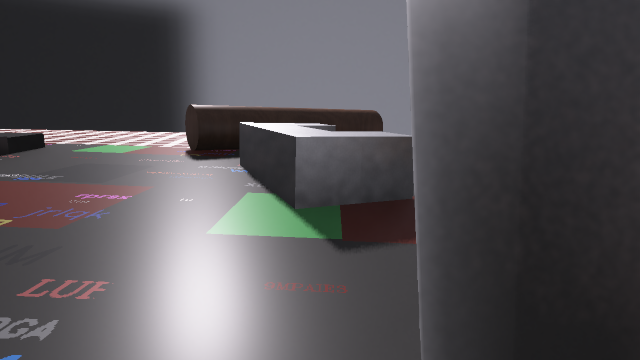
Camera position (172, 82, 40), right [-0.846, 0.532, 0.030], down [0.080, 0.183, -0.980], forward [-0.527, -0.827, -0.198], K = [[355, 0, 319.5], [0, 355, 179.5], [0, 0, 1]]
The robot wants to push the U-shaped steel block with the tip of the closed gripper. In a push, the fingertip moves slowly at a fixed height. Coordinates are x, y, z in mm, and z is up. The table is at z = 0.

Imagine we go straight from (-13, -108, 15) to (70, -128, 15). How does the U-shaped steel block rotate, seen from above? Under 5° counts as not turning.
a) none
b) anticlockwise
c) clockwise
b
